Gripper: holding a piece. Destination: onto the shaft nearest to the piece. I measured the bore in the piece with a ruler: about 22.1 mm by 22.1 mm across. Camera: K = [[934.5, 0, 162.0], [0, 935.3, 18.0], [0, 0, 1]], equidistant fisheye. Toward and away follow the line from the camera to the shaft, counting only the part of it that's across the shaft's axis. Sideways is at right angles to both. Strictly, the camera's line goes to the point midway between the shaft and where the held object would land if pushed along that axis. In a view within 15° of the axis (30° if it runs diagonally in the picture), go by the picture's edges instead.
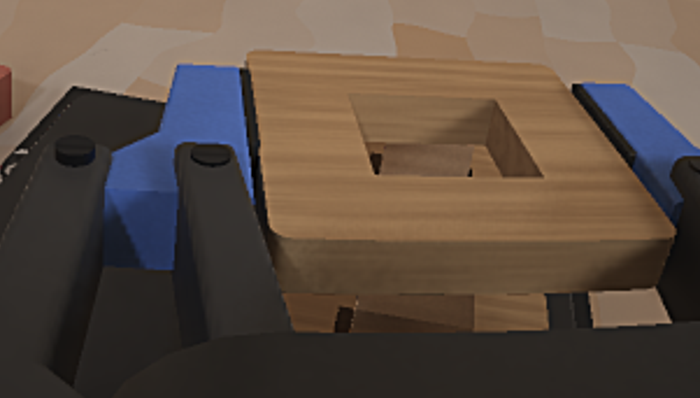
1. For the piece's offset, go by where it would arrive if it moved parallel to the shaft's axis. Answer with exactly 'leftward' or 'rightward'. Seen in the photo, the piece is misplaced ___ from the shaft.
leftward
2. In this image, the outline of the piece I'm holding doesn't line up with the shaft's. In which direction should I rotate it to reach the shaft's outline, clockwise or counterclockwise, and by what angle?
Clockwise, 15°.
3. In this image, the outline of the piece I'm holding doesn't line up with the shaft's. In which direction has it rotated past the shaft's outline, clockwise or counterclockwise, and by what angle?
Counterclockwise, 15°.
